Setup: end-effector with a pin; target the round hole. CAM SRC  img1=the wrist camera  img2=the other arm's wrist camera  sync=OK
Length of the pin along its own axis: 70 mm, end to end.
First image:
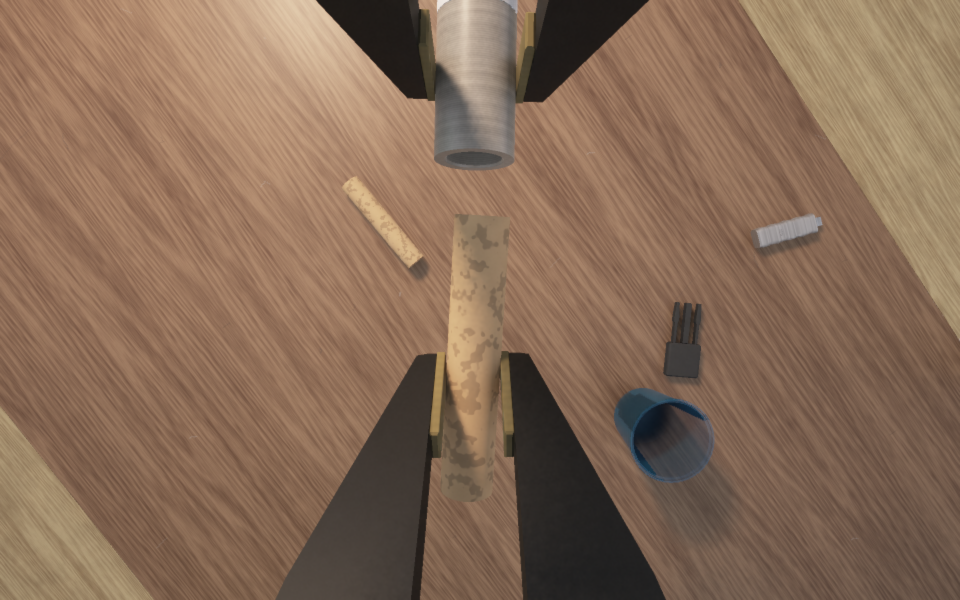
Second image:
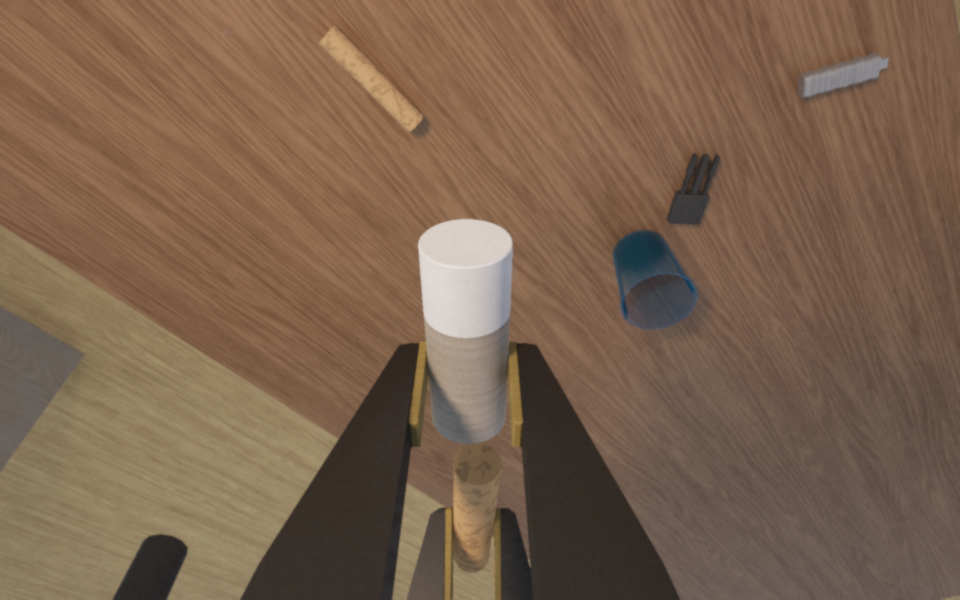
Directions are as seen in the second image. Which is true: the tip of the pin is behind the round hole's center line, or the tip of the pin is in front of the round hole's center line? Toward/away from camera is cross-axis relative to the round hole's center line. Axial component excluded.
in front
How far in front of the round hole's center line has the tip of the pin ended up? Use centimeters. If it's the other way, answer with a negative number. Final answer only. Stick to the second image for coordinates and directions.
0.49
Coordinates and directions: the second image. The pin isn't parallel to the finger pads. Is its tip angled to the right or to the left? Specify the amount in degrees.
right, 4 degrees
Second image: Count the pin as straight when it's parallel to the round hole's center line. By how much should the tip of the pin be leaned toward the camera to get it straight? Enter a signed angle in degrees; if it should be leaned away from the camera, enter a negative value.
-9°
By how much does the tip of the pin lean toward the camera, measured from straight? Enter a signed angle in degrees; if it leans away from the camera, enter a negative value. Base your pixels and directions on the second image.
9°
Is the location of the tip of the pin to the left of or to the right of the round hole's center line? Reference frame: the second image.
right
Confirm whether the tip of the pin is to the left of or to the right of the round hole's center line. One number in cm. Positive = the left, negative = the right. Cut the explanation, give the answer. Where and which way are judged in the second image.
-0.21
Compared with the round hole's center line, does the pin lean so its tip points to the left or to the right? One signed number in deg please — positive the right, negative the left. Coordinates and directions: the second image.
2
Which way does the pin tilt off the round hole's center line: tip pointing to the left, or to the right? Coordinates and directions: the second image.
right
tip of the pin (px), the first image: (482, 215)
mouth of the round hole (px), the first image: (474, 160)
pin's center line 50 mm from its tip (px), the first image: (470, 414)
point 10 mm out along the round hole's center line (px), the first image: (473, 200)
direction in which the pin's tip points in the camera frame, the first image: [0.06, -0.99, -0.14]
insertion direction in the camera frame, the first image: [0.02, -1.00, 0.02]
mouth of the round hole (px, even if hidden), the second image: (469, 414)
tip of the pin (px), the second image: (477, 462)
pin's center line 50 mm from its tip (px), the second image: (472, 532)
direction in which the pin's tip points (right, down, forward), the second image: [0.03, -0.69, -0.72]
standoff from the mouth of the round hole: 1.47 cm
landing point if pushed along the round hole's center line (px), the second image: (477, 428)
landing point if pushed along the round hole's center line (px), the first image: (483, 155)
